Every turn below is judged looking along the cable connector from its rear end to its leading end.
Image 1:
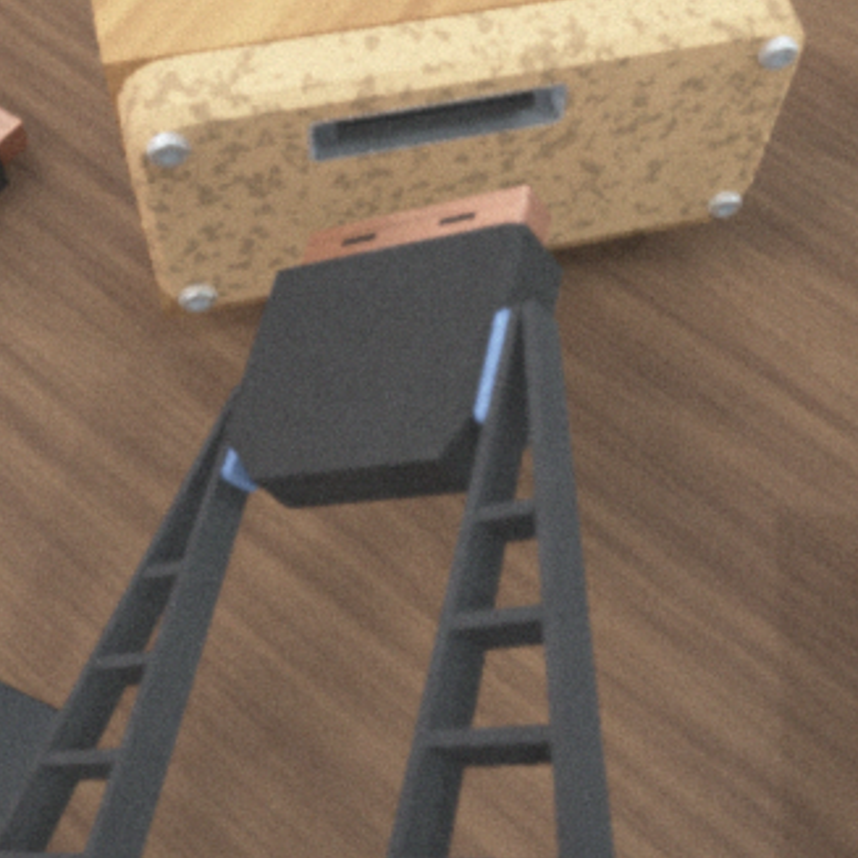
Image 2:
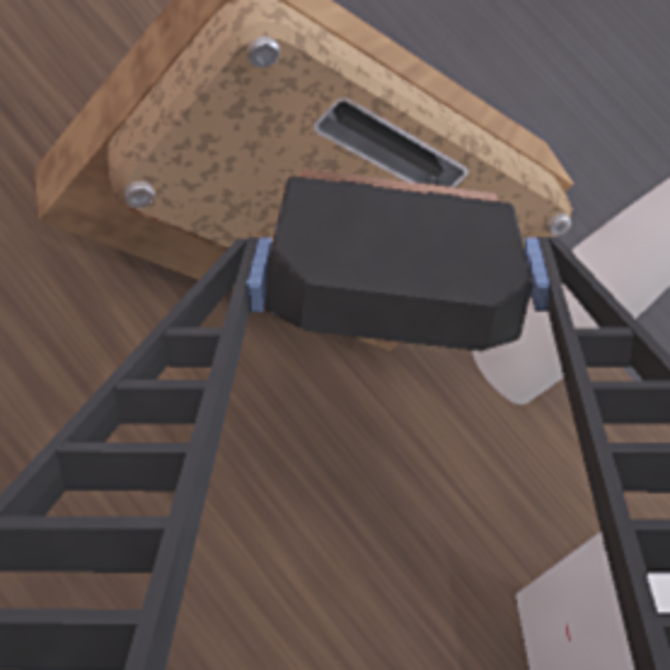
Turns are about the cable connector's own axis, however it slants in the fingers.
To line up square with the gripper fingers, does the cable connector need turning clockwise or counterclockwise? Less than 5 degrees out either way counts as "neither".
Counterclockwise

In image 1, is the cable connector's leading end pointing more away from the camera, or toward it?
Away
